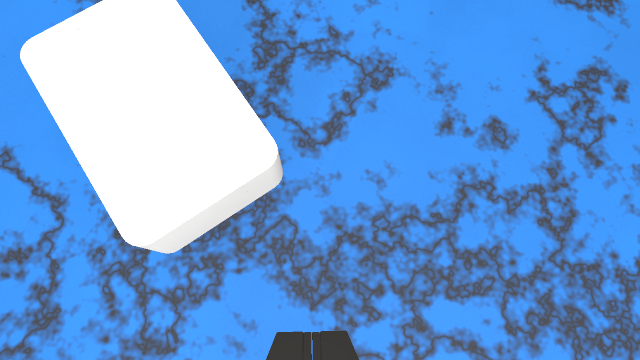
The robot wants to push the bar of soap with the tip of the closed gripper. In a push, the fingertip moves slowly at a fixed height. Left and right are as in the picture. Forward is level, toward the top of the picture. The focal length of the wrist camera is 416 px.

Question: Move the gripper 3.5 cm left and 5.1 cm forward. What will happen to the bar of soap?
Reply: It slides along with almost no turn.

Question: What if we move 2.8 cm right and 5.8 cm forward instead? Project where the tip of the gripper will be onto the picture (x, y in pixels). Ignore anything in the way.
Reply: (395, 170)

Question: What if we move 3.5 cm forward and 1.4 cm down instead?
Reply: (312, 245)
